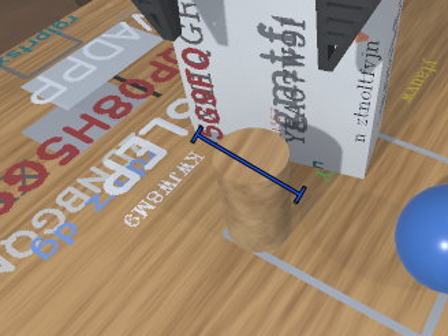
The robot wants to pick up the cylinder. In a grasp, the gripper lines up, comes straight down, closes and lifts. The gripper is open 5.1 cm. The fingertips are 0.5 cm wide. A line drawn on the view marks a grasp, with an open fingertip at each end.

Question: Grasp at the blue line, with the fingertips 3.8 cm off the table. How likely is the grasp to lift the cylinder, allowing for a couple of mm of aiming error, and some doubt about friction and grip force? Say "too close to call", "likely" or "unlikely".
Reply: likely
